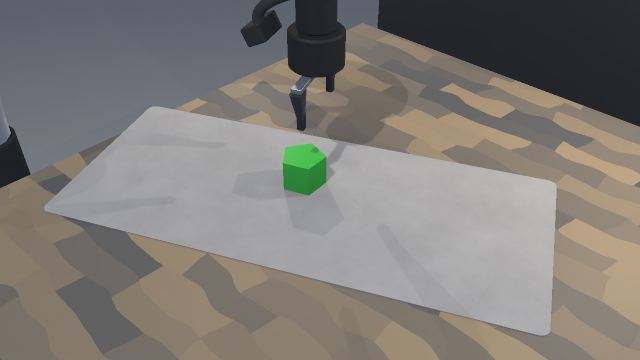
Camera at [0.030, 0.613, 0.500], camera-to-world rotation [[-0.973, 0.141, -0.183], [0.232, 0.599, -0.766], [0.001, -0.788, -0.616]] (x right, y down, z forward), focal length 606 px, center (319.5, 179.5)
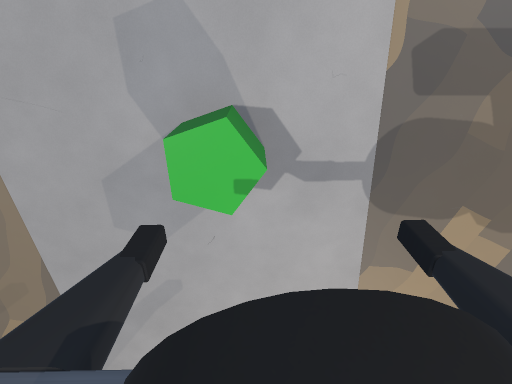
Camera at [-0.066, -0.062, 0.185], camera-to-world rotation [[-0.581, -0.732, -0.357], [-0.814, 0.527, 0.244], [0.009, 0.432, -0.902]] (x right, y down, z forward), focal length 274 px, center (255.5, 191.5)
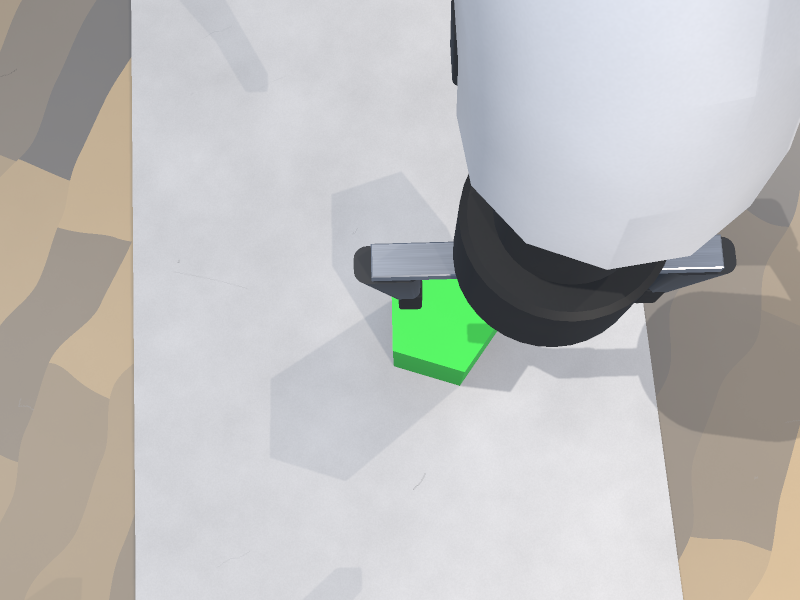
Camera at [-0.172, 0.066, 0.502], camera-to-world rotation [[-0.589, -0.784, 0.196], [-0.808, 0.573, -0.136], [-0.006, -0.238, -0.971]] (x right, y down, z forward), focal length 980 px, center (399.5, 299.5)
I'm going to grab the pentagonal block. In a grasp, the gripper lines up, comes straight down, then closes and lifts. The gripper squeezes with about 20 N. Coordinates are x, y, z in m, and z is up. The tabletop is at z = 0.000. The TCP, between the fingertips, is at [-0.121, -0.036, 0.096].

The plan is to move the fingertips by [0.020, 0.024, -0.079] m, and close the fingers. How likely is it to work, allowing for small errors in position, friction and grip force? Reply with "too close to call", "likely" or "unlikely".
likely

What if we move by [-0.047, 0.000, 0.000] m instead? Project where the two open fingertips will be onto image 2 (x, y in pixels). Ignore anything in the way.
[238, 304] and [439, 300]

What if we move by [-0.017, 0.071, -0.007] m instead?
[89, 318] and [270, 315]

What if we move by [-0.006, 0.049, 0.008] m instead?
[84, 313] and [301, 309]

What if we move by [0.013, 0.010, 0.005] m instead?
[117, 231] and [364, 227]

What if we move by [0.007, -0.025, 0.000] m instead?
[203, 187] and [455, 183]

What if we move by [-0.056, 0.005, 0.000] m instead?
[242, 320] and [435, 316]

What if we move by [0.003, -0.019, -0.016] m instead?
[205, 185] and [419, 181]
